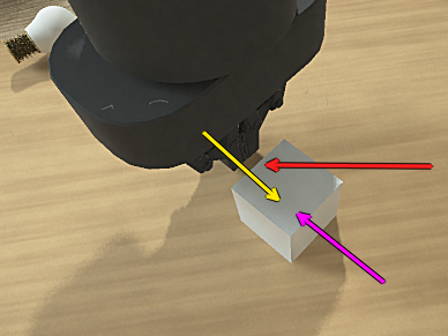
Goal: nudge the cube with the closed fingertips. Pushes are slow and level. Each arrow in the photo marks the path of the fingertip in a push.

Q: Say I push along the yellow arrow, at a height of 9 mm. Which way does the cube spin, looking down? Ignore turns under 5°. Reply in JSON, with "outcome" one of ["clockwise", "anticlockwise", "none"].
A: {"outcome": "none"}
